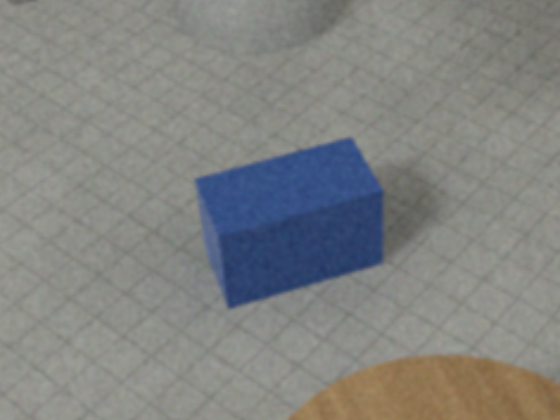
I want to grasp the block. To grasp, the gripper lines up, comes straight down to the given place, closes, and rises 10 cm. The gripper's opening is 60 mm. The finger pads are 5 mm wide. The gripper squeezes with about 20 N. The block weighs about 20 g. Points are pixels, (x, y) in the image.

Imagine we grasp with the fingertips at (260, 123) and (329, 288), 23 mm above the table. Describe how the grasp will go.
It's held firmly, and lifts cleanly.
